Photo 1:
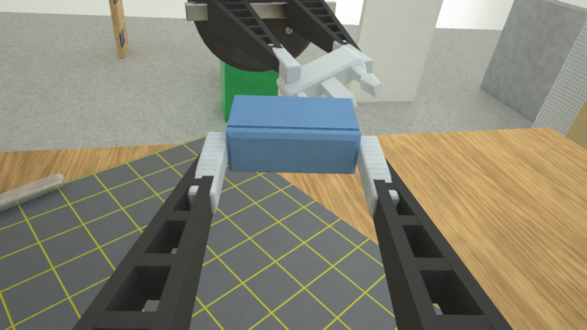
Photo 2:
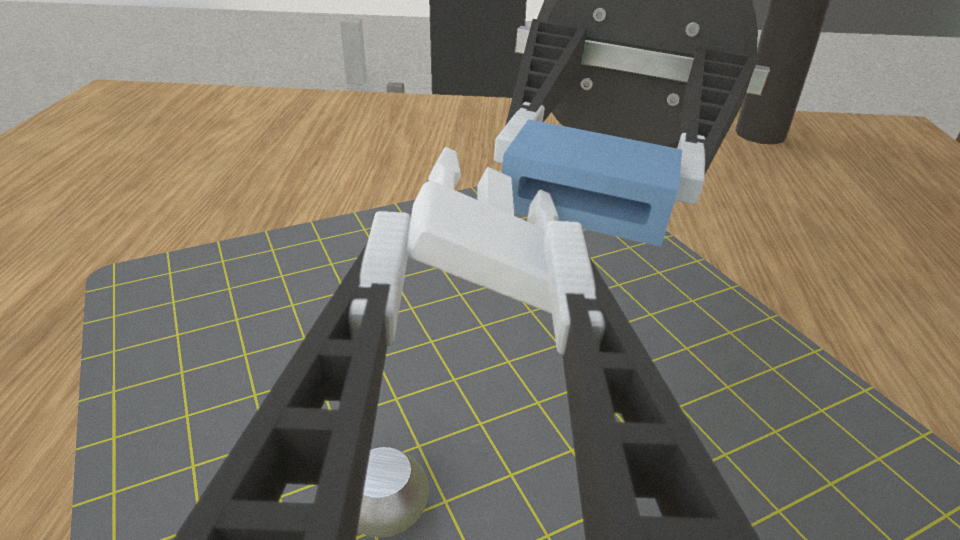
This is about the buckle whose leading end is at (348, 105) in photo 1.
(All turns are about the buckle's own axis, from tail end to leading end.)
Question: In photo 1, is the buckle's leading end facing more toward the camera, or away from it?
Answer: toward

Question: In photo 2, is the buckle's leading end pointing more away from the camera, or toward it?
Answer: away

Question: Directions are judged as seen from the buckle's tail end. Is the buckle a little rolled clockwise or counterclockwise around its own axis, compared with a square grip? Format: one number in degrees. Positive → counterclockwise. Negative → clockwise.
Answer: -22.8
